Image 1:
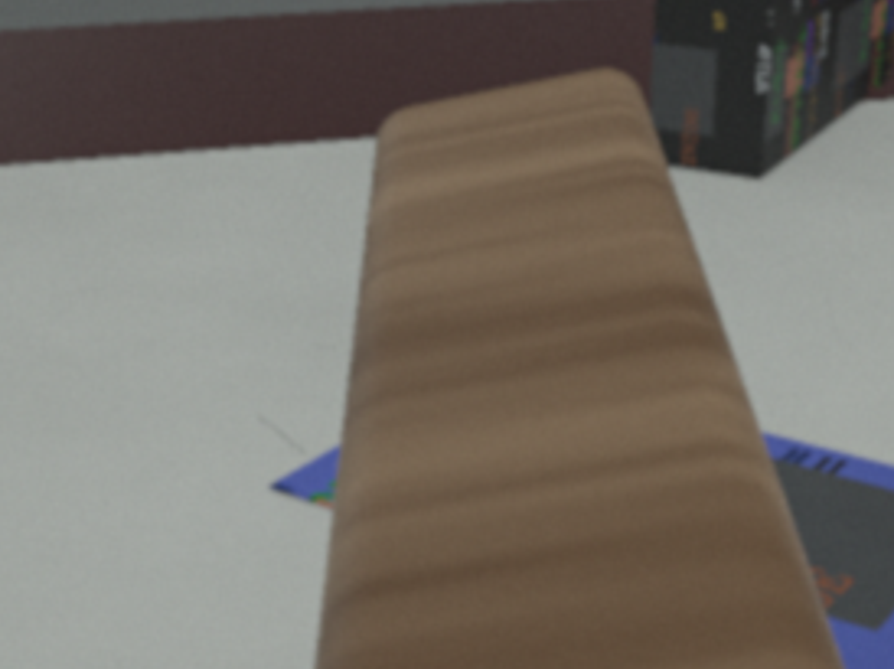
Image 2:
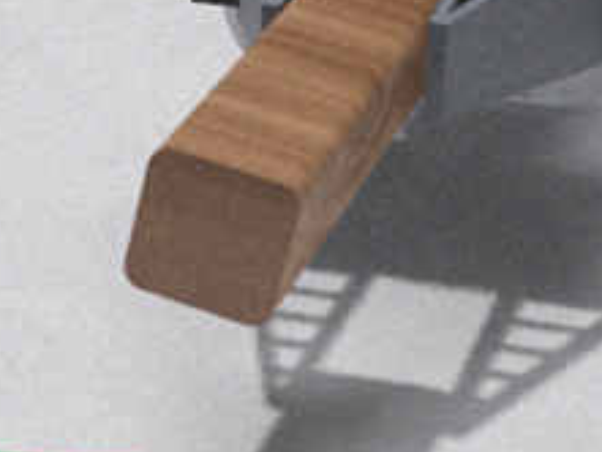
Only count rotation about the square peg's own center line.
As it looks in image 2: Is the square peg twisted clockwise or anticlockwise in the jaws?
clockwise
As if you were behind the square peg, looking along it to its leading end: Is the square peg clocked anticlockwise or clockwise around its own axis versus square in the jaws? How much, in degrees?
11 degrees anticlockwise
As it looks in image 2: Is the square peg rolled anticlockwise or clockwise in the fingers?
clockwise
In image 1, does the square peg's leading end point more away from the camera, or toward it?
away
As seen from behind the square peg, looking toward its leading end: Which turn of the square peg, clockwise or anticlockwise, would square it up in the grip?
clockwise
